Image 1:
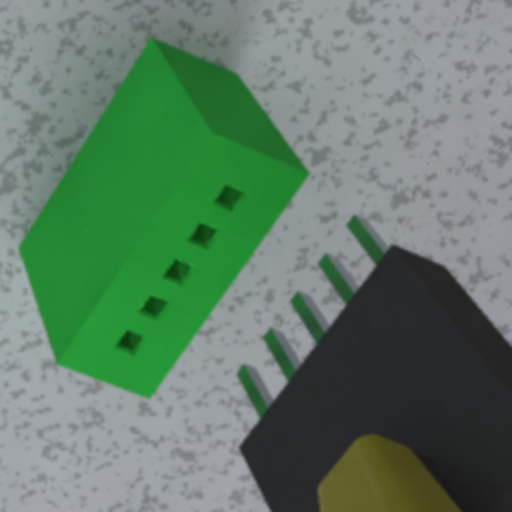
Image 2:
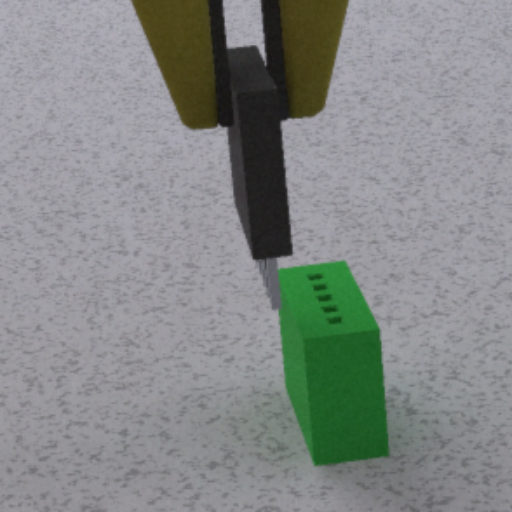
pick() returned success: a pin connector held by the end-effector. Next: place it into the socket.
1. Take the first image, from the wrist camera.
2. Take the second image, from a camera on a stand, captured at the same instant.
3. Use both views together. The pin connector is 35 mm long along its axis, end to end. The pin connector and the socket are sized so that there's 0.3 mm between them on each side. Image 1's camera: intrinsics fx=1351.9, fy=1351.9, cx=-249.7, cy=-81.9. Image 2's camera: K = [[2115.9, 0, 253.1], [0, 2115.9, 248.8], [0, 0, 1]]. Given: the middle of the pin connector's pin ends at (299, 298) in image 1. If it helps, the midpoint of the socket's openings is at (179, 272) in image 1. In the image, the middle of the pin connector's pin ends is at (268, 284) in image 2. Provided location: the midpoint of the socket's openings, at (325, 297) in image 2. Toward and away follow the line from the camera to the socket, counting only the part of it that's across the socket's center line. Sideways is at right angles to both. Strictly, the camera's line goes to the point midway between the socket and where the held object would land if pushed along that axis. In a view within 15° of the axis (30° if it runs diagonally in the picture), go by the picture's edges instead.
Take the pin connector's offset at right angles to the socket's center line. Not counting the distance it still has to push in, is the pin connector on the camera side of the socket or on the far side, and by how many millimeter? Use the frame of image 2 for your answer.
On the camera side, 6 mm.

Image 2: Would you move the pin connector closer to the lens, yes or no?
No

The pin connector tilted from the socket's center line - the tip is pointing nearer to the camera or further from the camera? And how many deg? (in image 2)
further, 1 deg

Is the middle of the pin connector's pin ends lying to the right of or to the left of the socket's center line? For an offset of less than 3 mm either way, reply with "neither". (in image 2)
left

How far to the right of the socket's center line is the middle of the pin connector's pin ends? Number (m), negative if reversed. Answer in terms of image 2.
-0.009
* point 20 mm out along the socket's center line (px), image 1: (245, 404)
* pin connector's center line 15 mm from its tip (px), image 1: (364, 399)
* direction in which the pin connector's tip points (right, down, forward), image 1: [-0.03, -0.37, 0.93]
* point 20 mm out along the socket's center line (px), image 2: (315, 179)
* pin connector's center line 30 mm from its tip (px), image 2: (250, 101)
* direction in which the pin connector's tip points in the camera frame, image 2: [0.09, 0.93, 0.35]
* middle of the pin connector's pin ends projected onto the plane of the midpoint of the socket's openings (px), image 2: (271, 316)
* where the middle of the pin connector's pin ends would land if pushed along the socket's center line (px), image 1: (279, 265)
